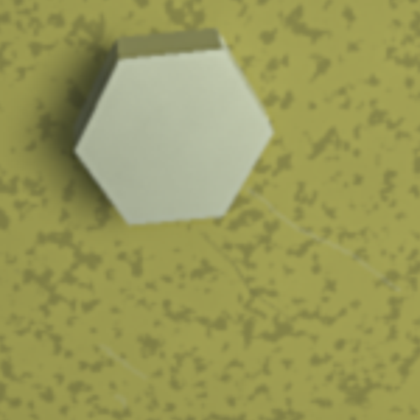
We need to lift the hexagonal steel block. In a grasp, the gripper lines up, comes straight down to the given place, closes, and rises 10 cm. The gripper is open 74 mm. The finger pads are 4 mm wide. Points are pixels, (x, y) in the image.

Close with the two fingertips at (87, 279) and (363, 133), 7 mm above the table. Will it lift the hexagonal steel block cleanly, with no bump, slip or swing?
No.
